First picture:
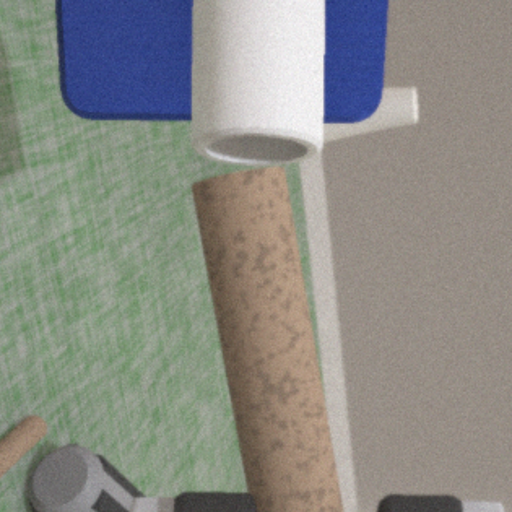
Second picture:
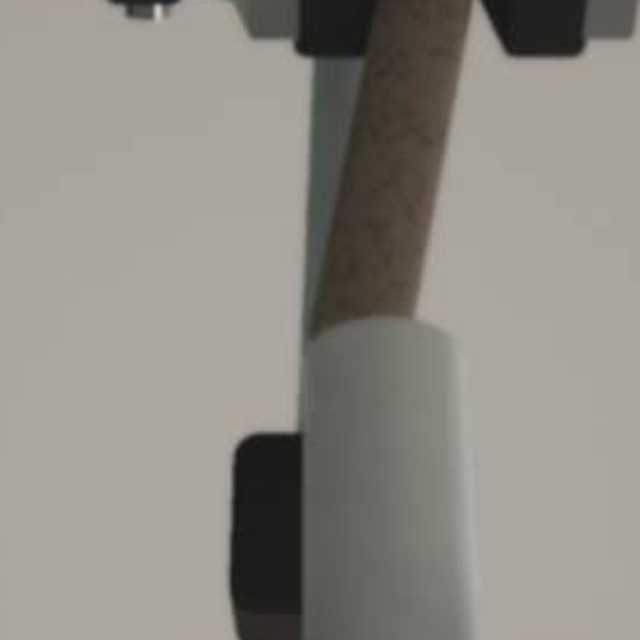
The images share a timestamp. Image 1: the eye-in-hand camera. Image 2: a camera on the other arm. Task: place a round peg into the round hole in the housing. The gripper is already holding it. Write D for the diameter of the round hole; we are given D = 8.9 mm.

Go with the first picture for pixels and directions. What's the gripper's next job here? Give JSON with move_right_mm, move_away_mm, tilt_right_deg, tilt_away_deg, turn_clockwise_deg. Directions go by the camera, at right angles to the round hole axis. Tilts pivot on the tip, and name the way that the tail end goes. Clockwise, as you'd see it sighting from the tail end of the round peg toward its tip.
{"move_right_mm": 1.6, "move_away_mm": 4.6, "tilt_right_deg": -11, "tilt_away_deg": -7, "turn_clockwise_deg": 0}
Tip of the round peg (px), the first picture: (237, 177)
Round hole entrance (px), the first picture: (256, 150)
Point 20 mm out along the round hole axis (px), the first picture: (253, 381)
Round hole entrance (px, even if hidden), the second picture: (383, 354)
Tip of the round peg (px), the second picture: (357, 344)
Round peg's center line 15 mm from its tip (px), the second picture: (392, 168)
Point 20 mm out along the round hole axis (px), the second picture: (377, 124)
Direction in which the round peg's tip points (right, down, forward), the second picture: [-0.19, 0.95, -0.25]
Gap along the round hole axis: 3.4 mm
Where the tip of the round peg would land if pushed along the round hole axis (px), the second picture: (358, 385)
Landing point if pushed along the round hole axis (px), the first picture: (238, 135)
